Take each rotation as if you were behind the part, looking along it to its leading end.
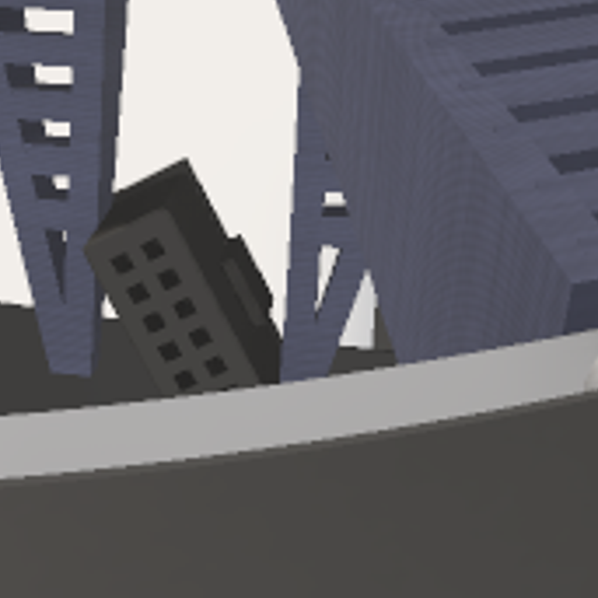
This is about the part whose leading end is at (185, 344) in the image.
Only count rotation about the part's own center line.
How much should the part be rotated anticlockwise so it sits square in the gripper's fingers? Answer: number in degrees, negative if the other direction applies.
30
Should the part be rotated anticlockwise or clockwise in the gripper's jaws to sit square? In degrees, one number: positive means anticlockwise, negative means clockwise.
30
